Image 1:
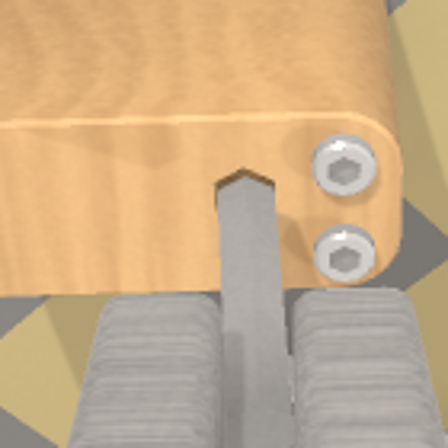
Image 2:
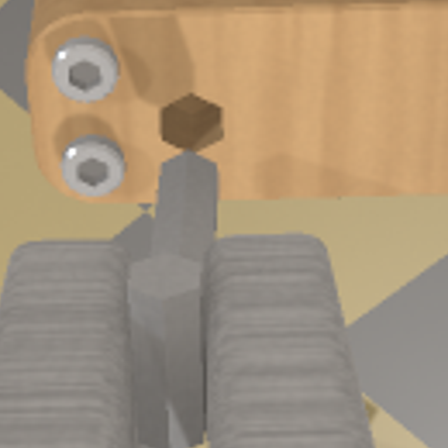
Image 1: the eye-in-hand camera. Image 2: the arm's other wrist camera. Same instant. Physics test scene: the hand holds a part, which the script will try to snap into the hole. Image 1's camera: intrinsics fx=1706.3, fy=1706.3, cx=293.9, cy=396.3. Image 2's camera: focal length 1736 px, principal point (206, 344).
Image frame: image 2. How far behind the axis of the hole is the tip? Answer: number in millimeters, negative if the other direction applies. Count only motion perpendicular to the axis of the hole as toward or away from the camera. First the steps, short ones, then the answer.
Image 2: tip at (189, 175), hole at (191, 124)
Image 1: tip at (246, 200), hole at (245, 196)
Let g be the gap along the axis, d the offset away from image 2's camera, and s the offset to the right in image 2
s ≈ -0.2 mm
In image 2 it looks 4.6 mm out along the axis: 0.53 g + 0.85 d = 4.6
In image 1 it looks 0.3 mm out along the axis: 0.58 g - 0.81 d + 0.03 s = 0.3
Solving: g = 4.3 mm, d = 2.7 mm
Answer: +2.7

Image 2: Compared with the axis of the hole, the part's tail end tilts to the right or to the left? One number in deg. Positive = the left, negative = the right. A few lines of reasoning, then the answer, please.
Tip at (189, 175)
30 mm back along its center line: (172, 379)
If it were straight, that would be at (191, 390)
The difference has a component of 18.3 px to the left
At about 13.0 px/mm, that's 18.3 / 13.0 = 1.4 mm
Its tail end leans asin(1.4 / 30) = 3° that way, so its tip points to the right
Answer: +3

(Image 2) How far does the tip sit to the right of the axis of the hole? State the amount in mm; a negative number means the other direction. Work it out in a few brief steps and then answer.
Tip at (189, 175), hole at (191, 124)
Gap along the axis ≈ 4.4 mm
Pushed straight in, it lands at (189, 149)
Its miss has a component of 2.1 px to the left
Scale that way ≈ 10.86 px/mm
Offset = 2.1 / 10.86 = 0.2 mm
Answer: -0.2

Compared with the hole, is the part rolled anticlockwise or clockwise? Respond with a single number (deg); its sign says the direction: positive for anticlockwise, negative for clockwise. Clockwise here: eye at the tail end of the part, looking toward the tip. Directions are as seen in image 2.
0

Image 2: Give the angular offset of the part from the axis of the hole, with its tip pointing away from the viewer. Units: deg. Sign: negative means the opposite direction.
+2
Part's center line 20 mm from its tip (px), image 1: (255, 349)
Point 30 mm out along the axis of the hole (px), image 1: (241, 413)
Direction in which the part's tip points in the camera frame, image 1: [-0.06, -0.70, 0.72]
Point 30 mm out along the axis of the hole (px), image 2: (193, 327)
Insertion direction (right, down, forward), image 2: [-0.01, -0.63, 0.78]
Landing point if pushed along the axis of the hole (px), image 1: (246, 172)
